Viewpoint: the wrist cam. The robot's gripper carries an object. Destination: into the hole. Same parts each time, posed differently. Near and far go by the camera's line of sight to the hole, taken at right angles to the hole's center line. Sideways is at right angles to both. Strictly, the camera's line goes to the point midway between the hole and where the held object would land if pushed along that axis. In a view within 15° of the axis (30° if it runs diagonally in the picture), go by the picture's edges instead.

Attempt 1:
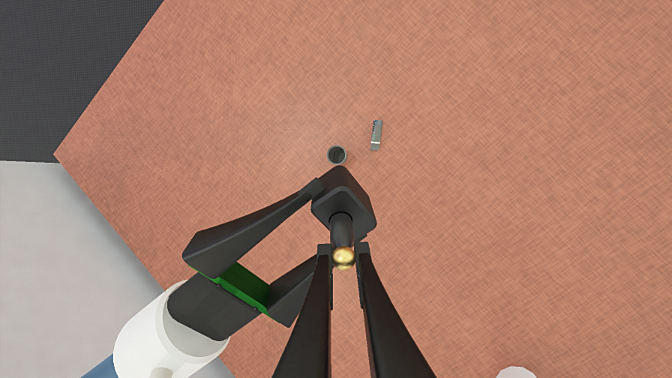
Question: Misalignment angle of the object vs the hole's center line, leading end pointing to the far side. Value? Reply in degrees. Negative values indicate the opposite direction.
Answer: 0
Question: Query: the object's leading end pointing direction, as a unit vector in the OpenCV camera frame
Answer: [-0.04, -0.49, 0.87]

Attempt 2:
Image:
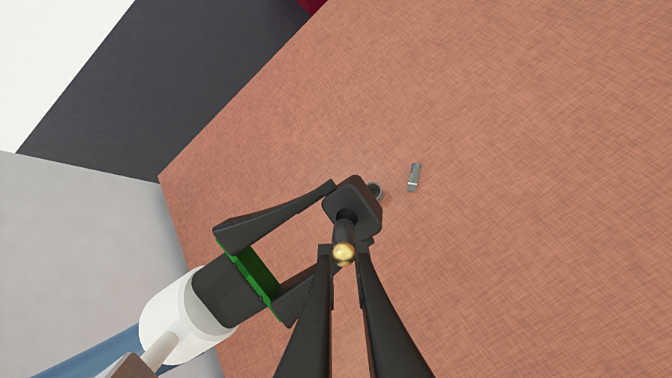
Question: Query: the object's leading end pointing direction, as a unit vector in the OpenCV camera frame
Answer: [0.04, -0.28, 0.96]

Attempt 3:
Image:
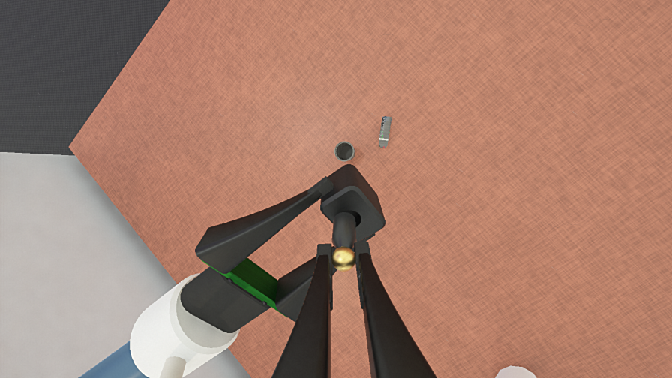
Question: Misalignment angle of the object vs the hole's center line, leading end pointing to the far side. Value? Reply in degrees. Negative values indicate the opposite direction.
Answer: -1
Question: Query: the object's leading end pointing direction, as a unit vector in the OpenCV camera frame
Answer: [0.04, -0.53, 0.85]

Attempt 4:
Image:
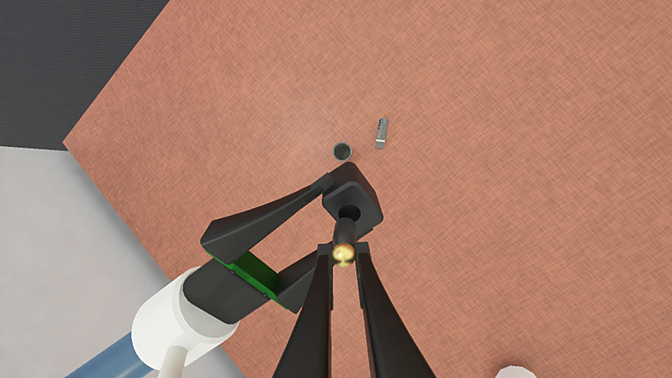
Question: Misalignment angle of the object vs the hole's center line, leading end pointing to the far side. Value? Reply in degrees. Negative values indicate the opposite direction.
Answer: 12
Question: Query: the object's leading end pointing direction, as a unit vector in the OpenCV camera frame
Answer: [0.07, -0.32, 0.94]
